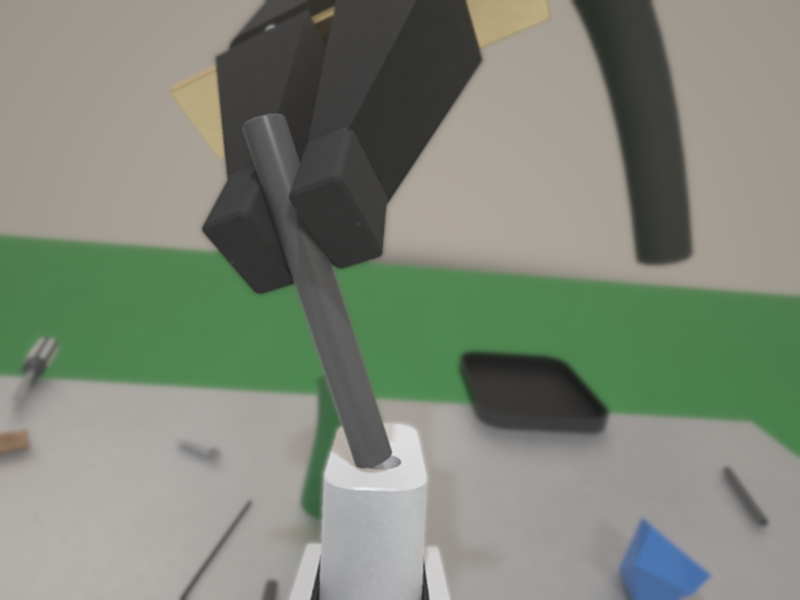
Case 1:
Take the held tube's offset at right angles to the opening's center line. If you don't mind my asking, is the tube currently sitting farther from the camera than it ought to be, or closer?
closer
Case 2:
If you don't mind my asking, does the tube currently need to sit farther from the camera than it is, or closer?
farther
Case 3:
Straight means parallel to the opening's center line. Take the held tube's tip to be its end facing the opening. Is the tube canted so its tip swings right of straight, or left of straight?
Right
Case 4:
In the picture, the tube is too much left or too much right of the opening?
Too much left
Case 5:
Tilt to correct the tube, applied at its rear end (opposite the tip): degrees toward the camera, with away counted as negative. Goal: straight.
-5.2°
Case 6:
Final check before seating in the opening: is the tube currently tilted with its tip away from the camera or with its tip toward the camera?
It is tilted with its tip 5.2° away from the camera.
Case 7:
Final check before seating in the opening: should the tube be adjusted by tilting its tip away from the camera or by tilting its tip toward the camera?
It should be adjusted by tilting its tip 5.2° toward the camera.
